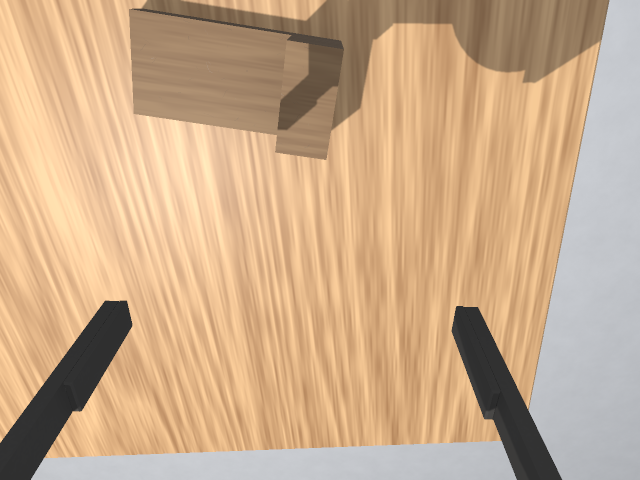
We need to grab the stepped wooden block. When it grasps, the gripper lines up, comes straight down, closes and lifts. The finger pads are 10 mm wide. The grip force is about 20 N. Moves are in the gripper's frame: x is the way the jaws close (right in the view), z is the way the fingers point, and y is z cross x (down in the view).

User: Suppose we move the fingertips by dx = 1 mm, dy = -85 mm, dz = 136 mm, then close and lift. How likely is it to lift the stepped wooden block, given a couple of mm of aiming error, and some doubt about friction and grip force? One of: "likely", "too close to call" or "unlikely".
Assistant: unlikely

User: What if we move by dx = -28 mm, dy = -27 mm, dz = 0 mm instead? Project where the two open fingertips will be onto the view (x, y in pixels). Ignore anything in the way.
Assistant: (19, 238) and (371, 244)

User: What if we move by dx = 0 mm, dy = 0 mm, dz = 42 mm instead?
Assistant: (170, 249) and (427, 253)
